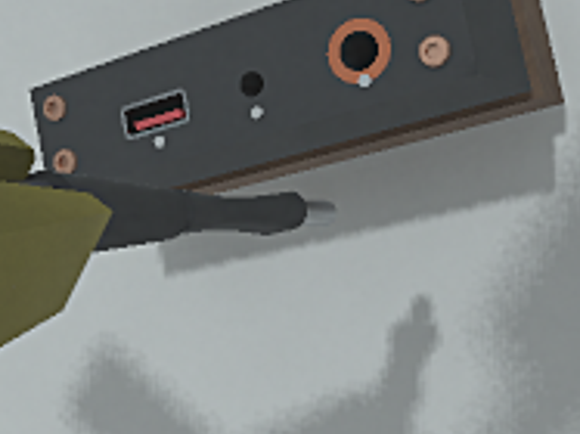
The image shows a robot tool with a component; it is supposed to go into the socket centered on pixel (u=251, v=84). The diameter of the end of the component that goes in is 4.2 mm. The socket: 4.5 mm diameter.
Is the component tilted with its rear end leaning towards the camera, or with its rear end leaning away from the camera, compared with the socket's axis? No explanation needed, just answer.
Away

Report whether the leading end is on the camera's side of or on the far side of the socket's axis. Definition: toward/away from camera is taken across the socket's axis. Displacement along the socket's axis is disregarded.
Camera's side
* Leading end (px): [325, 213]
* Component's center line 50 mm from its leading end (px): [143, 214]
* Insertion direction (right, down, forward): [0.59, -0.01, 0.81]
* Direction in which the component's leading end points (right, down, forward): [0.67, -0.01, 0.75]
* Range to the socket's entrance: 21.7 cm
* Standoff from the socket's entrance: 2 mm
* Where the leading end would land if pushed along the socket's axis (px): [329, 213]
